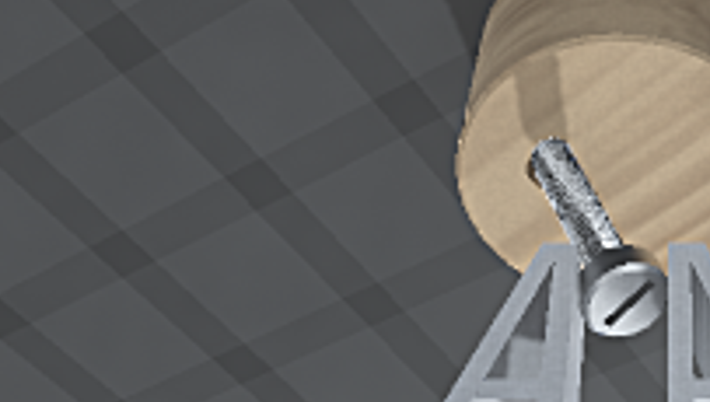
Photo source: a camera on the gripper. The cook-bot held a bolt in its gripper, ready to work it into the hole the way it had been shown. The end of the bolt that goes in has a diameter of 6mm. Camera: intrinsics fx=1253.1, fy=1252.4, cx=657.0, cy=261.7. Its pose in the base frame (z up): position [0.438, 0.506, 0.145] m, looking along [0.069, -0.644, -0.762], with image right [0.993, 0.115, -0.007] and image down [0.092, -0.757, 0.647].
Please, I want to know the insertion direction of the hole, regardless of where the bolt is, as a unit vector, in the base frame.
[0.00, 0.00, -1.00]
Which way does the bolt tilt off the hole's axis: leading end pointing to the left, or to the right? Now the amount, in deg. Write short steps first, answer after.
Leading end at [550, 154]
30 mm back along its center line: [619, 286]
If it were straight, that would be at [532, 297]
The difference has a component of 85.6 px to the right
At about 8.18 px/mm, that's 85.6 / 8.18 = 10.5 mm
Its back end leans asin(10.5 / 30) = 20° that way, so its leading end points to the left
=> 20 deg left
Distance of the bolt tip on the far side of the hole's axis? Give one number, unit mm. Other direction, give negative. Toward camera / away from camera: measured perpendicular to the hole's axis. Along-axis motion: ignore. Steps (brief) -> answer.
Leading end at [550, 154], hole at [550, 170]
Gap along the axis ≈ 1.1 mm
Pushed straight in, it lands at [550, 150]
Its miss has a component of 20.2 px nearer to the camera
Scale that way ≈ 5.72 px/mm
Offset = 20.2 / 5.72 = 3.5 mm
=> -3.5
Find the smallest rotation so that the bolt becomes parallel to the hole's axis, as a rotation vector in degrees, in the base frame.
[3, -21, 0]
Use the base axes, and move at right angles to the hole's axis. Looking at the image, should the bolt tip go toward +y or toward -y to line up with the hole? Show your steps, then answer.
Move to the right ≈ 0.4 mm, along [1.00, -0.04, 0.00]
Move further from the camera ≈ 3.5 mm, along [-0.04, -1.00, 0.00]
y: 0.4 × -0.04 + 3.5 × -1.0 = -3.5 mm
=> -y
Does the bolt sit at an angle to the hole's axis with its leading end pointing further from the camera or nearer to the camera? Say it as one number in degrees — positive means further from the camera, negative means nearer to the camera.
4
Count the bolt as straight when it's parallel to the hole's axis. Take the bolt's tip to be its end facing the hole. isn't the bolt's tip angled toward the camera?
no
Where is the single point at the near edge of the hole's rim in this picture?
[553, 150]
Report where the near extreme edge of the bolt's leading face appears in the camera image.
[551, 136]
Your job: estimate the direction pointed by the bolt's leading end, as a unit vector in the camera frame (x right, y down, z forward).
[-0.35, -0.60, 0.72]
